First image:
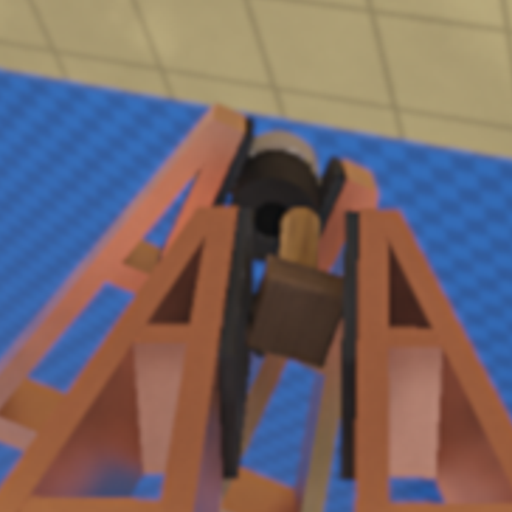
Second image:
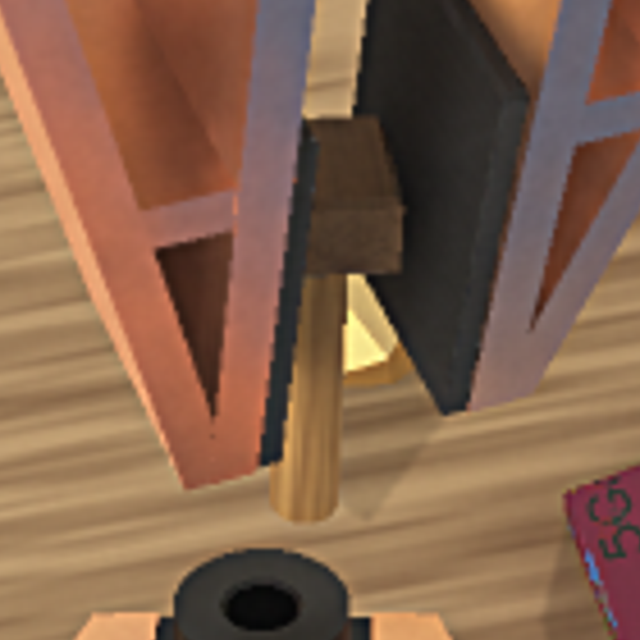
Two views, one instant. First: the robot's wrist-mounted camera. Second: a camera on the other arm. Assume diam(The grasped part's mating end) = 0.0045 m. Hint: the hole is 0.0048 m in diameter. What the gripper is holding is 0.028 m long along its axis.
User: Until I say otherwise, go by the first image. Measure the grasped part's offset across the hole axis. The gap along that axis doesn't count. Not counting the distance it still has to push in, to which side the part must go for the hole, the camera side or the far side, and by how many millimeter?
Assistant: To the far side, 2.1 mm.

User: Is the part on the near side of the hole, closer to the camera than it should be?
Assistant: Yes

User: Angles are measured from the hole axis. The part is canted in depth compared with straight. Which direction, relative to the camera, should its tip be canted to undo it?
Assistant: Away from the camera

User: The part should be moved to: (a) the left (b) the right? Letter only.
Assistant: a

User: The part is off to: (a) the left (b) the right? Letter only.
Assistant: b
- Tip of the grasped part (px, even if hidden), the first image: [301, 223]
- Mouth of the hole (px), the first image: [272, 221]
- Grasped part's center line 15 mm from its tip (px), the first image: [298, 273]
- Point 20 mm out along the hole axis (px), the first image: [266, 276]
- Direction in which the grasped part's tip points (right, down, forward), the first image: [-0.02, -0.35, 0.94]
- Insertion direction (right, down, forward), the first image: [-0.03, -0.28, 0.96]
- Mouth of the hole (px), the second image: [261, 604]
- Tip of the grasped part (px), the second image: [304, 505]
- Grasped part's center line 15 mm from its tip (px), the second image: [309, 326]
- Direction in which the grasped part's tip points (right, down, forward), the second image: [-0.04, 0.75, 0.66]
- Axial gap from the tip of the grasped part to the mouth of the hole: 5.9 mm
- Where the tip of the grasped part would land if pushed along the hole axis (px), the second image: [304, 573]
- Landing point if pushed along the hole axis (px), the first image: [301, 208]

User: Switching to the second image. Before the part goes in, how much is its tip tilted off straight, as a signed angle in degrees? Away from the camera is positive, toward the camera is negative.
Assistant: +4°
